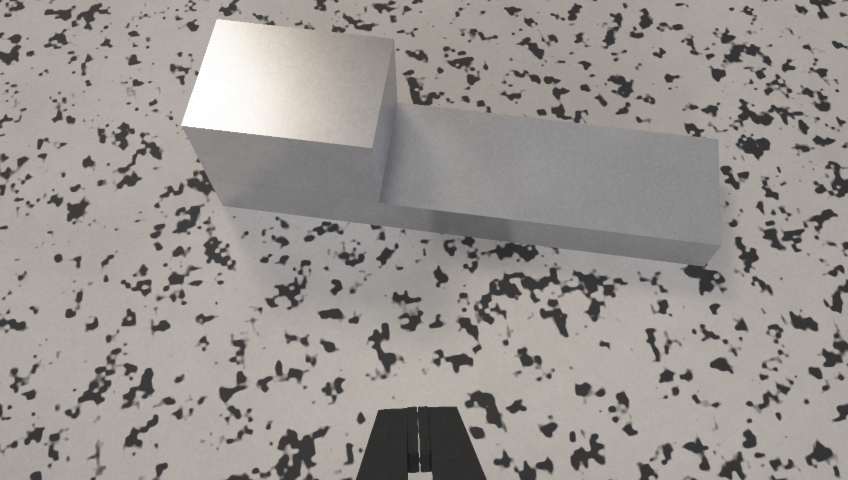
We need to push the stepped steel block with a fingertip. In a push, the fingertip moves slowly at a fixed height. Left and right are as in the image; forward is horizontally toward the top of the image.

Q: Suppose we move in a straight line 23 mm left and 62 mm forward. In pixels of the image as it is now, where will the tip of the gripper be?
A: (326, 161)

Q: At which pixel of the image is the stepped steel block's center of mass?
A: (402, 149)

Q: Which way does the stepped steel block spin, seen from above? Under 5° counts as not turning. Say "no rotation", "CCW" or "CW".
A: CW

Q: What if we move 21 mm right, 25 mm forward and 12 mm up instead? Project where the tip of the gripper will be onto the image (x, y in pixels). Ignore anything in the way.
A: (519, 283)

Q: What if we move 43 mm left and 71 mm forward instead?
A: (248, 129)

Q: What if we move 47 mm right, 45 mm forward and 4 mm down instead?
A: (614, 232)

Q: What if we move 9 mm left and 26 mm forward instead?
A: (377, 298)
